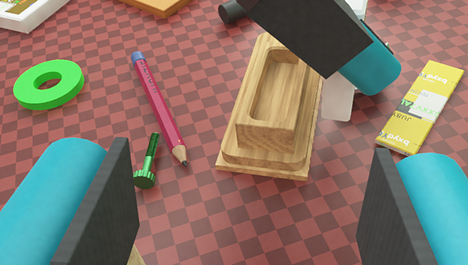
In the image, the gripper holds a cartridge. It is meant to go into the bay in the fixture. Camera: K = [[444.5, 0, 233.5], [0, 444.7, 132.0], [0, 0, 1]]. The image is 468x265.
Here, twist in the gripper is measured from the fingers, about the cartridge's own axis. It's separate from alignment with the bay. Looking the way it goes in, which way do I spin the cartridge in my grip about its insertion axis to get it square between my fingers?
Counterclockwise
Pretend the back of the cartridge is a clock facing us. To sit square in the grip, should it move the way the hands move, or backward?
It should move backward, 27°.
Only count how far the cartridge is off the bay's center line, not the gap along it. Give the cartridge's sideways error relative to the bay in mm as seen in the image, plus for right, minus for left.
+35 mm
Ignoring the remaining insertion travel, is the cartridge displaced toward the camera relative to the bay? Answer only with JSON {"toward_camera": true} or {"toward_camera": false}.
{"toward_camera": true}
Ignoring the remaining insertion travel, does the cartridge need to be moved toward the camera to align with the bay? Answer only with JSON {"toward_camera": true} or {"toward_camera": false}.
{"toward_camera": false}
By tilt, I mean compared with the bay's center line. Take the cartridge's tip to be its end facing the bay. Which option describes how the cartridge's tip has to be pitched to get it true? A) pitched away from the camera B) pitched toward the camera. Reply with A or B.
B
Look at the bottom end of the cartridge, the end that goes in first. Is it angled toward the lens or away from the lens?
away
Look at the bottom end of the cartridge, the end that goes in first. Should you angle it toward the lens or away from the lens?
toward
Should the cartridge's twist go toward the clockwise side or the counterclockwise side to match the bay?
counterclockwise
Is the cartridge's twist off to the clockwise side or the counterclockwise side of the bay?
clockwise
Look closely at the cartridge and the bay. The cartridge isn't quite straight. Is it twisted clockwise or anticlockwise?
clockwise
